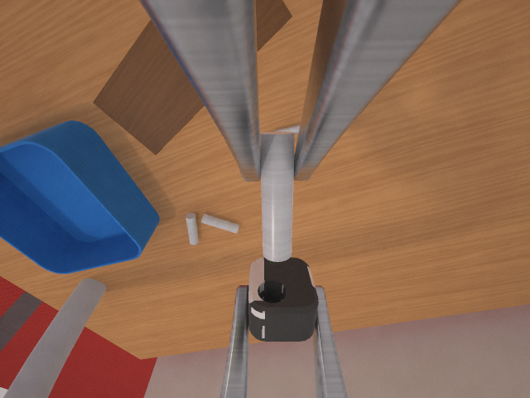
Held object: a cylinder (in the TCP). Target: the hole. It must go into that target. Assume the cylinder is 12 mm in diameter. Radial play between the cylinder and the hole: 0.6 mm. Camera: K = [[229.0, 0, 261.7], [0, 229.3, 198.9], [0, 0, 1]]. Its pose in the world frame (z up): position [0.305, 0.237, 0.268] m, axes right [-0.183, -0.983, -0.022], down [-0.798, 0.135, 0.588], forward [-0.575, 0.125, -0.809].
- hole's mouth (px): [272, 291]
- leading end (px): [277, 253]
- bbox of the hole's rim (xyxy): [257, 280, 286, 302]
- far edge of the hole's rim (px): [272, 280]
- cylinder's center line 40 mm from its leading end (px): [277, 157]
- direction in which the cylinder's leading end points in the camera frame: [0.02, 0.94, 0.35]
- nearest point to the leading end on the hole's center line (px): [273, 252]
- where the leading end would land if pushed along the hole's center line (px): [275, 292]
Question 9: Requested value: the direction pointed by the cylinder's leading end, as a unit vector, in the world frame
[-0.95, 0.15, 0.27]
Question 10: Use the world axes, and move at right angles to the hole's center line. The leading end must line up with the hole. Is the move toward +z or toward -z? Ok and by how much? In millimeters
-z, 0.6 mm
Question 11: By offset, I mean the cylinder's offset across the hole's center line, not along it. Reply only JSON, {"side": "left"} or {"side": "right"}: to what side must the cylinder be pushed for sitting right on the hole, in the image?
{"side": "left"}
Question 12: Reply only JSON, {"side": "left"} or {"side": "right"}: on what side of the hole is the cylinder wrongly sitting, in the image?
{"side": "right"}
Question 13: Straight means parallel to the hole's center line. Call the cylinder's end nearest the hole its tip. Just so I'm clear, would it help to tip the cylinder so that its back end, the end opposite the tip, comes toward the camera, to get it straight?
Yes
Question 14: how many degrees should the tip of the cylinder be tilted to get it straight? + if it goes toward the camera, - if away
-4°
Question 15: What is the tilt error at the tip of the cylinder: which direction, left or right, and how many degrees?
Right, 2°
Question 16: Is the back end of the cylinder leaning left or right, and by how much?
Left, 2°
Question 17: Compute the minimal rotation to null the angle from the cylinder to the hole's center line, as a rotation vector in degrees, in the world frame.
[-1, -4, -2]
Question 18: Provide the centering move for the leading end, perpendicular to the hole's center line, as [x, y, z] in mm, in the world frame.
[0.2, 1.5, -0.6]
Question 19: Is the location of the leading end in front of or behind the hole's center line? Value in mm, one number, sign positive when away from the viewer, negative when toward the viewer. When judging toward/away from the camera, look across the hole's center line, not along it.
-0.5
